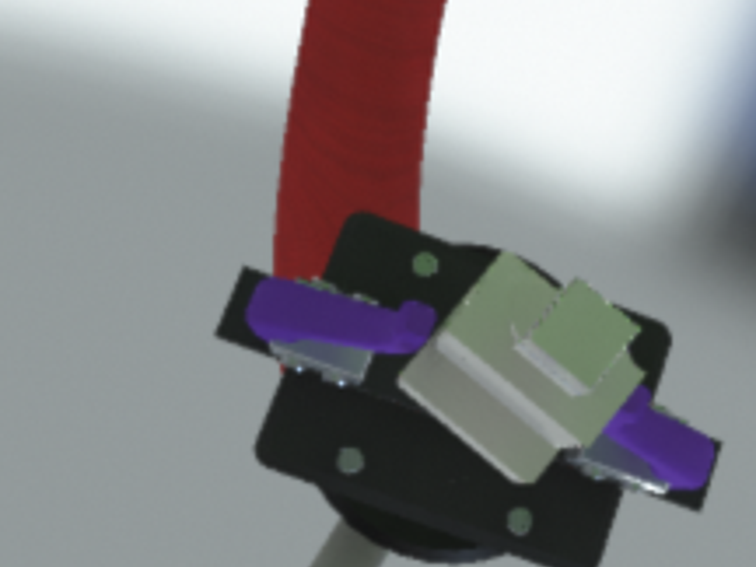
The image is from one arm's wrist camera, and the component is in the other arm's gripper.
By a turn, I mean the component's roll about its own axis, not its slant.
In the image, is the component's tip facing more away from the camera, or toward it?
Toward
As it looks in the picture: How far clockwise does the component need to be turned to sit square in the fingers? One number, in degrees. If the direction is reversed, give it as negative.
-19
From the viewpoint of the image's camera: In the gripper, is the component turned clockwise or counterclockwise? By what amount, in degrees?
Clockwise, 19°
